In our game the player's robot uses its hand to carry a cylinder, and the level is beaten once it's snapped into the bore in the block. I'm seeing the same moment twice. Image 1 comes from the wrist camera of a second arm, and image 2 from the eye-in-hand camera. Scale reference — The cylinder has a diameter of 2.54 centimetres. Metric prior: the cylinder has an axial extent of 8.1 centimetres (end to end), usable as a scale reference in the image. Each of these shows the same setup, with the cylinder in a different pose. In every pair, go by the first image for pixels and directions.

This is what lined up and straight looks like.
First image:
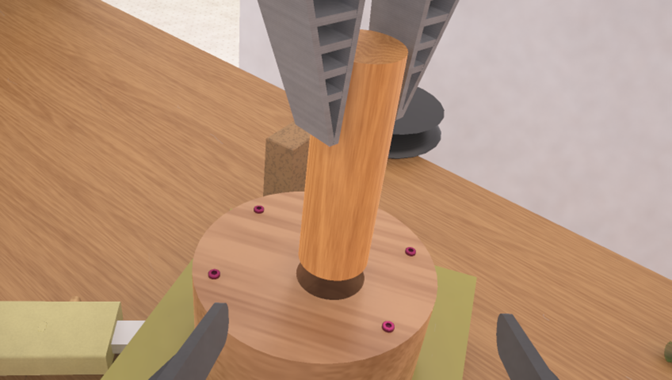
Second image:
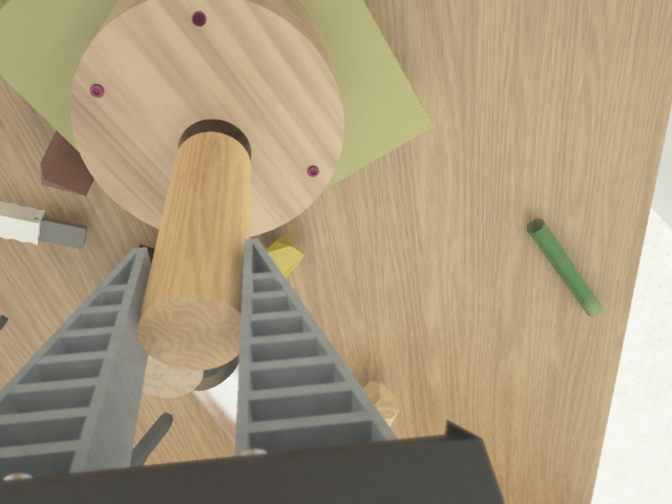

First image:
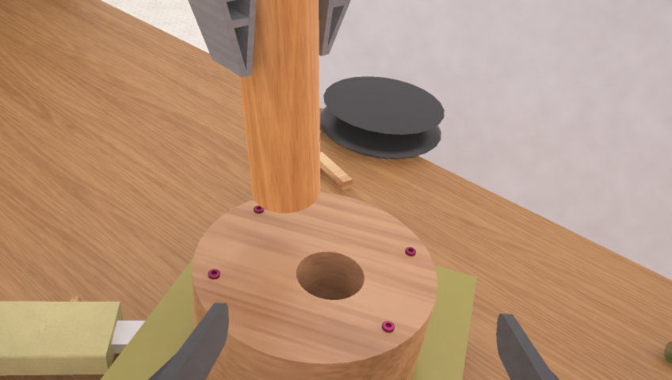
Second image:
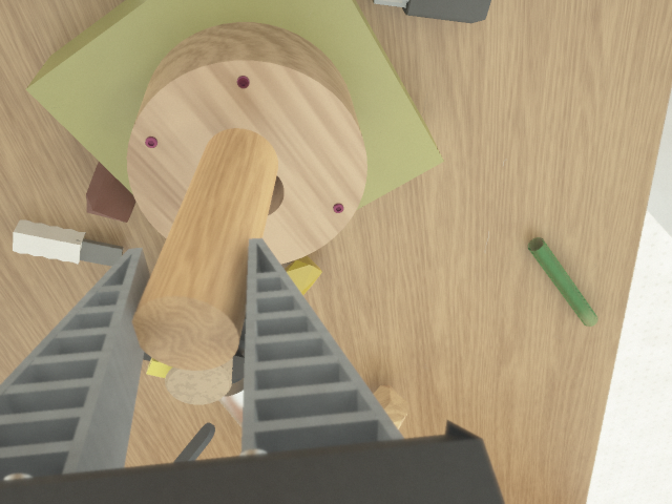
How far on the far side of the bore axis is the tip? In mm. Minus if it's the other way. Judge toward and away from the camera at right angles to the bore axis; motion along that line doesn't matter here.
18.7
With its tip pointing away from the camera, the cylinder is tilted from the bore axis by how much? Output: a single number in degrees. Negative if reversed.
6
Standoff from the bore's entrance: 23.1 mm
